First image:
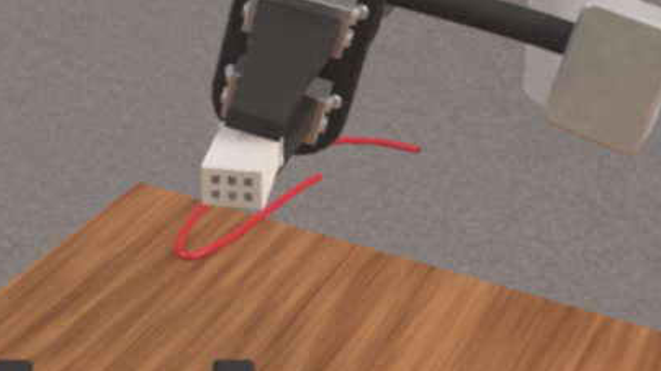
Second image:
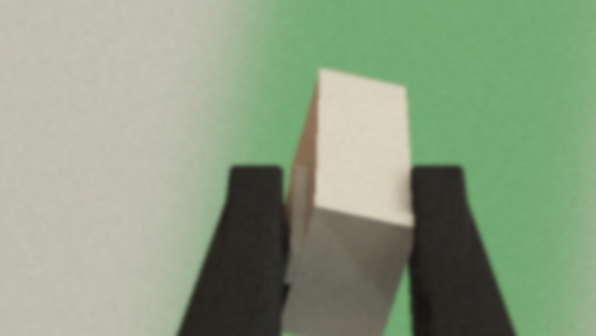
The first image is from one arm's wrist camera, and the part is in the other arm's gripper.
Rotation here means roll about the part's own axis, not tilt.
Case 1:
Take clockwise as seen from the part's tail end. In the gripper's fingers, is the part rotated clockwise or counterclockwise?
Clockwise
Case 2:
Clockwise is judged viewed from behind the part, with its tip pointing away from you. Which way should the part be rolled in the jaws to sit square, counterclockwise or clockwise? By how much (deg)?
15° counterclockwise
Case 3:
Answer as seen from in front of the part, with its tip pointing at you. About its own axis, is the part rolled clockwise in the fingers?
No
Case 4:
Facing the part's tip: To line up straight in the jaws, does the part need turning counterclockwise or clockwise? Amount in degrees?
15° clockwise
